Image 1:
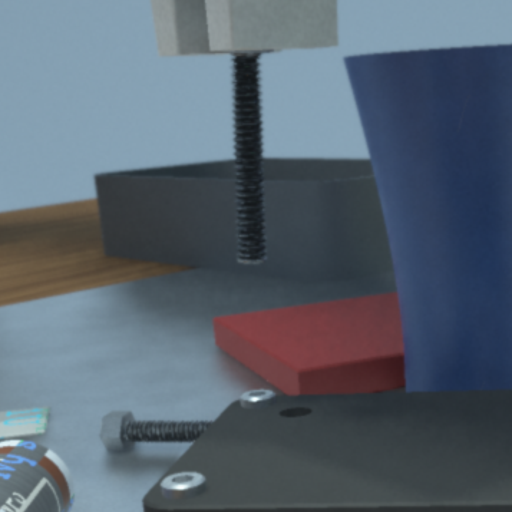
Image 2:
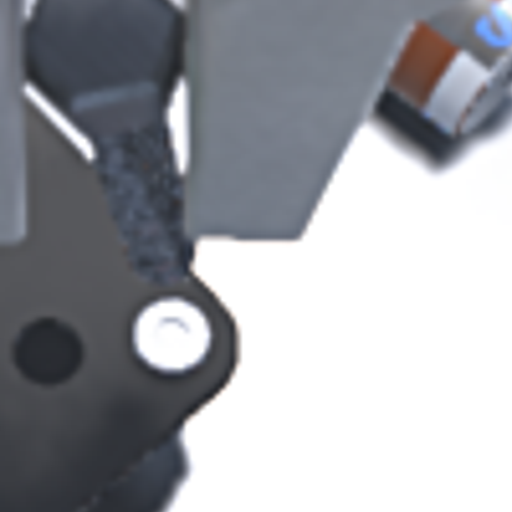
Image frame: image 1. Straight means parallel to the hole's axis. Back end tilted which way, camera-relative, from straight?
Toward the camera.

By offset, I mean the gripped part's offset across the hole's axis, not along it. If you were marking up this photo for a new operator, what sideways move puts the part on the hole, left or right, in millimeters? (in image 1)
Right, 4.7 mm

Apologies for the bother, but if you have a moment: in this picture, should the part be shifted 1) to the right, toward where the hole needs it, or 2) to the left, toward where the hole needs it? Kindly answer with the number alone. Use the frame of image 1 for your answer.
1

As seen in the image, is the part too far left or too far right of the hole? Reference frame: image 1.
Too far left

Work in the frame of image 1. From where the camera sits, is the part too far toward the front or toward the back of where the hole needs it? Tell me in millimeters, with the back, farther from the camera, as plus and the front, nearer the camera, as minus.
+6.7 mm

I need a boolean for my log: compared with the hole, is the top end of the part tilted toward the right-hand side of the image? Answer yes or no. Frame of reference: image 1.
yes

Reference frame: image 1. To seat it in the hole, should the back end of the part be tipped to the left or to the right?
left
